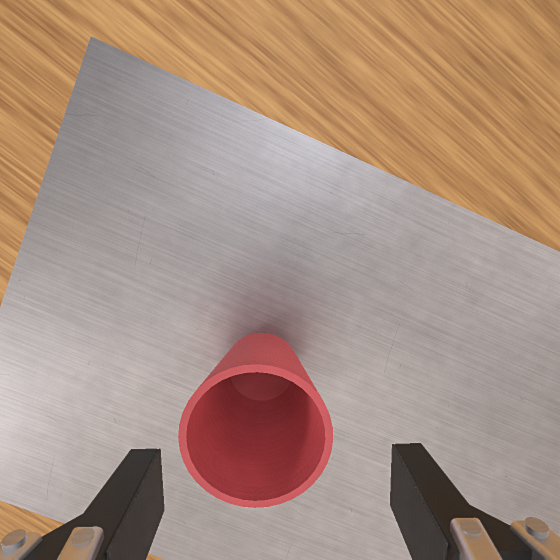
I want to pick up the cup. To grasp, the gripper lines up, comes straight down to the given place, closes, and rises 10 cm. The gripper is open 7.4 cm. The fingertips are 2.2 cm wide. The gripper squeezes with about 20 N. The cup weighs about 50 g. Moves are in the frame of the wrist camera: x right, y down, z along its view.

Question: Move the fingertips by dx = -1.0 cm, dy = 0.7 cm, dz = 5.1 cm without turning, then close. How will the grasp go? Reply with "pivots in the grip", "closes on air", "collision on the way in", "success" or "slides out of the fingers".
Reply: success
